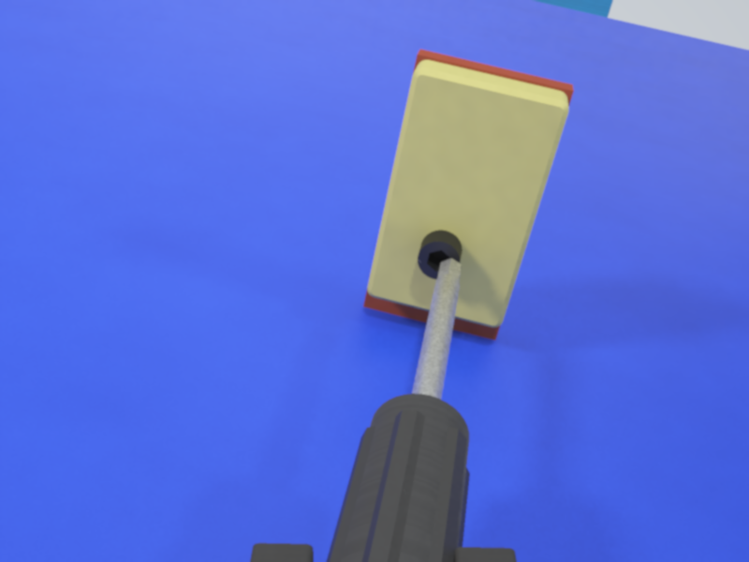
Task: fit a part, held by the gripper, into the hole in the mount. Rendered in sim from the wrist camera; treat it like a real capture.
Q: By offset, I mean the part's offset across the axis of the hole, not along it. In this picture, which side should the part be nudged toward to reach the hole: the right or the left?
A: It should be nudged toward the left.
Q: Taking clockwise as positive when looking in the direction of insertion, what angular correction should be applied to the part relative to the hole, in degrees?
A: 10°
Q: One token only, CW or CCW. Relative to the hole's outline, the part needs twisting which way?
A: CW
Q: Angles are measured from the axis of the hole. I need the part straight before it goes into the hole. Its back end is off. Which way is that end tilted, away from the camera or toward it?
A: Away from the camera.
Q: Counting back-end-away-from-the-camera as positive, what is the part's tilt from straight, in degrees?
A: 2 degrees
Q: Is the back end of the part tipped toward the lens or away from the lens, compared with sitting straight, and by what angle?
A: Away from the lens, 2°
